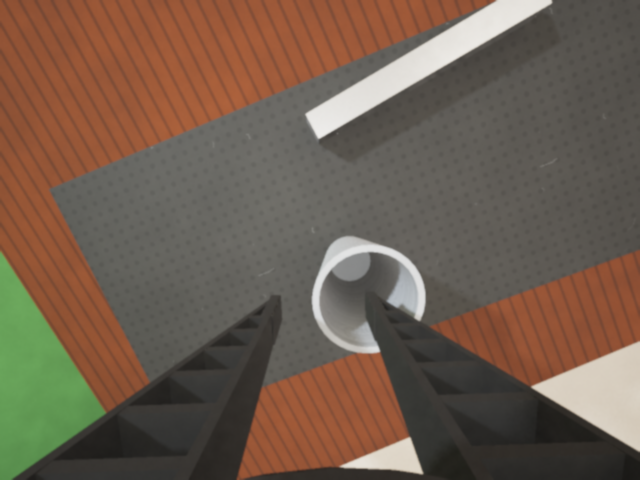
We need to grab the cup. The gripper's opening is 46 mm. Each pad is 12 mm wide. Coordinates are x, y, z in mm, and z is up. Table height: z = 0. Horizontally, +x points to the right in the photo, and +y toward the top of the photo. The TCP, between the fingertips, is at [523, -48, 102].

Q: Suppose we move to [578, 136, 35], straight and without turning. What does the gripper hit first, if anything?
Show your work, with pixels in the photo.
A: Path of the gripper's tip: [323, 306] to [401, 14]
Height above the table: 102 mm to 35 mm
After 22 mm, a finger hits the cup at [390, 255].
Answer: The cup

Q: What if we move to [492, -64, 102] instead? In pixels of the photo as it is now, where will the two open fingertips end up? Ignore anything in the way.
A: [227, 335] and [309, 332]

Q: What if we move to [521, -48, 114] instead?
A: [275, 316] and [365, 313]
